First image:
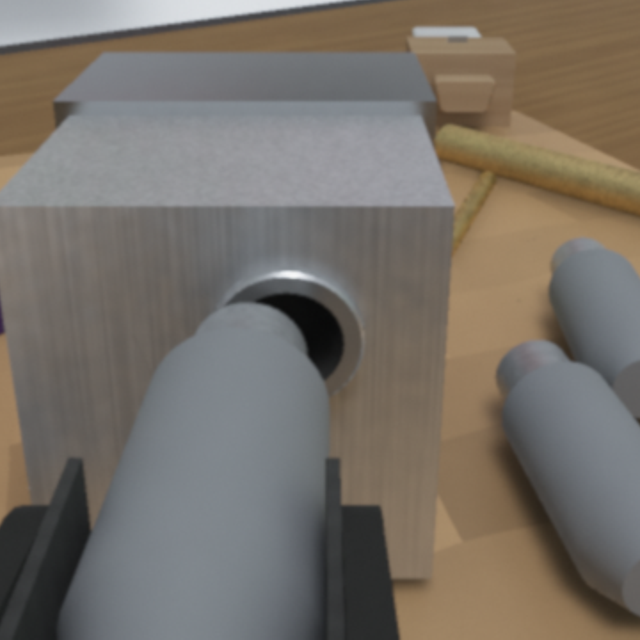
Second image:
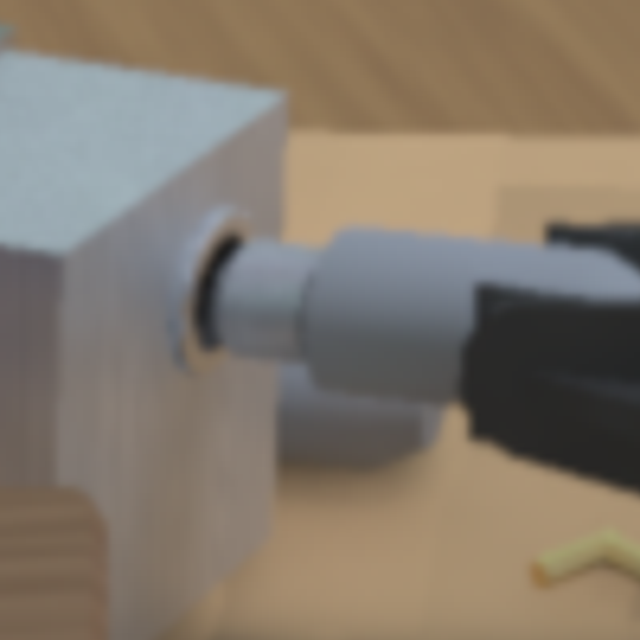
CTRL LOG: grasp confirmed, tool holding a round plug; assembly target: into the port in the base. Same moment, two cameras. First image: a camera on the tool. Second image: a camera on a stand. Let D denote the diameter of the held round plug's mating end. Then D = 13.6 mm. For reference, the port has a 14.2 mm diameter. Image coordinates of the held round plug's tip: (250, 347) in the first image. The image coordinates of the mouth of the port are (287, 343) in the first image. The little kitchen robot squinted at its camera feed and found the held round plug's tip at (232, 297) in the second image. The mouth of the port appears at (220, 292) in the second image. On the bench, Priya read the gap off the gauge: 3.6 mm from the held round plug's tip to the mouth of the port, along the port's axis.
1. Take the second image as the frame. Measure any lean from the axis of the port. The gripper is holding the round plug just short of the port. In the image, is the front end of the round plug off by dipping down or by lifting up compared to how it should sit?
down
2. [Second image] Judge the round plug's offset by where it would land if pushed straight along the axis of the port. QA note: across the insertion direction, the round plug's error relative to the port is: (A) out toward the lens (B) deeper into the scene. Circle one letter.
A
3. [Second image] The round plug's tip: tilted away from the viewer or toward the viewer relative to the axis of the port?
Away
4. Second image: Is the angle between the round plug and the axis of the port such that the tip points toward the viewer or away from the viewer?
Away
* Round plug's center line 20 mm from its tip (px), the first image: (231, 442)
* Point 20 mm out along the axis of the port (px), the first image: (280, 443)
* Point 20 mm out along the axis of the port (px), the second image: (375, 317)
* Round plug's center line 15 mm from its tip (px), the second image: (348, 309)
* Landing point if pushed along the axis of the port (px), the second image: (204, 292)
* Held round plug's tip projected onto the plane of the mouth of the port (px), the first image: (252, 332)
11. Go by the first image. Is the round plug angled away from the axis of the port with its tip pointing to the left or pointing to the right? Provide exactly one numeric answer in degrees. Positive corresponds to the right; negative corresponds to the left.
1
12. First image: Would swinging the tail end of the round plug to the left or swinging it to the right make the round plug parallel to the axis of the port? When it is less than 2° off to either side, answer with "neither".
neither
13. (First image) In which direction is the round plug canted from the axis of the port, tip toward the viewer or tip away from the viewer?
Away
